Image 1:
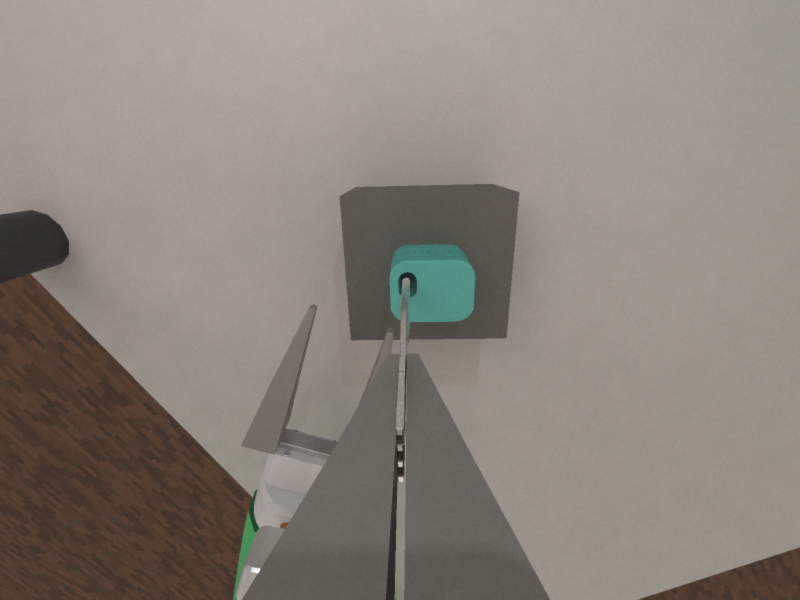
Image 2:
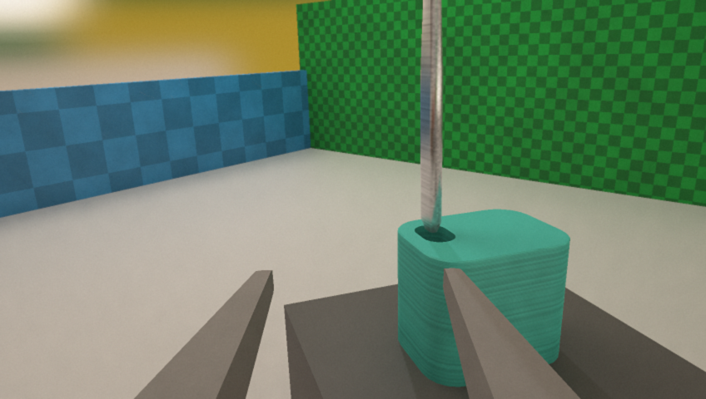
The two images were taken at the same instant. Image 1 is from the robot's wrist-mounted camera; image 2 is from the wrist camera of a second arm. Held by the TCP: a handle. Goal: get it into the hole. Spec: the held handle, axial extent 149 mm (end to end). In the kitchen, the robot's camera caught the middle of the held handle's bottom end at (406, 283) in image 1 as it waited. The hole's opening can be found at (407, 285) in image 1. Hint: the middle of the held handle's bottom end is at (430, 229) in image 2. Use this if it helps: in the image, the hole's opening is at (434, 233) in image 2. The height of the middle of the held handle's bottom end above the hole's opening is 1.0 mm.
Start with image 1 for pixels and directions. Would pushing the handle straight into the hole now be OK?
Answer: Yes. It's lined up and straight, so push it straight in.
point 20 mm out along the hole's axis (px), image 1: (407, 296)
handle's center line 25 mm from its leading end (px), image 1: (405, 297)
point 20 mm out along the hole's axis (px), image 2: (435, 179)
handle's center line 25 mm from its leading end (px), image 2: (431, 162)
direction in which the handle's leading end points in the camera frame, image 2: [0.04, 0.96, 0.28]
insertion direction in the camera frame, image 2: [0.03, 0.96, 0.28]
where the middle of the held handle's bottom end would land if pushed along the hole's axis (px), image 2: (430, 232)
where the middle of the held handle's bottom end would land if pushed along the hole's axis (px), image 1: (406, 283)
